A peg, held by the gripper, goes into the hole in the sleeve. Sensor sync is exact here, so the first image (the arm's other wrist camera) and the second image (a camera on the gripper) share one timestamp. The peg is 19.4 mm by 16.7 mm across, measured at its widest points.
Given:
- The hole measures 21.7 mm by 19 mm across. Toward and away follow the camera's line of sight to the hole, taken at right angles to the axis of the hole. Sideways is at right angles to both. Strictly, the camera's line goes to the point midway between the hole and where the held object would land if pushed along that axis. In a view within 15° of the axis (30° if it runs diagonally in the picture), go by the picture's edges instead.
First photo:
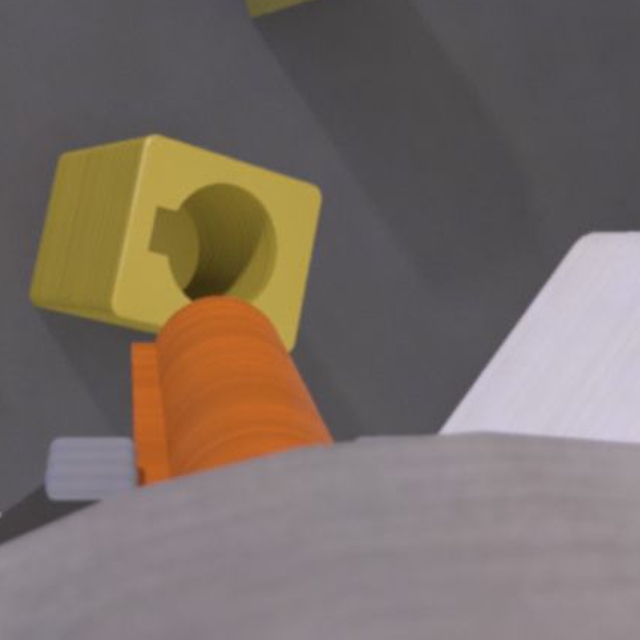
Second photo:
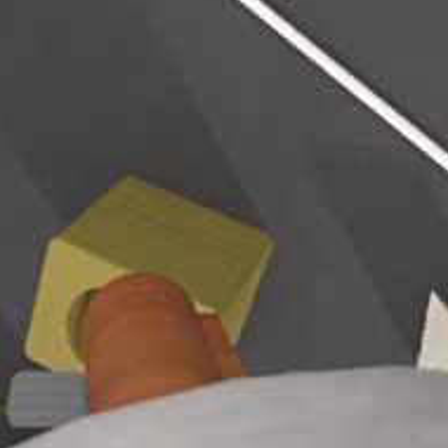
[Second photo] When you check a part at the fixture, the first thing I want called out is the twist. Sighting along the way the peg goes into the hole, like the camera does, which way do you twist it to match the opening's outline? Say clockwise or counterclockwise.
clockwise

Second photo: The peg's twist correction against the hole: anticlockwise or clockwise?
The twist correction is clockwise.

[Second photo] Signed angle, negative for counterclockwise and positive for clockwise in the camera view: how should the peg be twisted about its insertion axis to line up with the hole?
16.3°

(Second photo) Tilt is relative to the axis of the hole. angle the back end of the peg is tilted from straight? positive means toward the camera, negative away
+25.2°

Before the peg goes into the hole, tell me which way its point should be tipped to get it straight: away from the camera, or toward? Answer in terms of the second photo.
Toward

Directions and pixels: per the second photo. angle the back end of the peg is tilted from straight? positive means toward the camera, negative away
+25.2°

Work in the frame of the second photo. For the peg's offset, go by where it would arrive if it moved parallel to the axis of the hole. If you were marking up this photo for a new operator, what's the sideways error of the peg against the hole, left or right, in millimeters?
Right, 2.1 mm

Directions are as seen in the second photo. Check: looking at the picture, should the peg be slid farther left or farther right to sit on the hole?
Farther left

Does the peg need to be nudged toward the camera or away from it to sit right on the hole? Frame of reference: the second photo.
Away from it

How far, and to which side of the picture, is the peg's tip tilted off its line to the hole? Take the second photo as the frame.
15.2° to the left

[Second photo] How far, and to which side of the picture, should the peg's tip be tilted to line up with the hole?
15.2° to the right
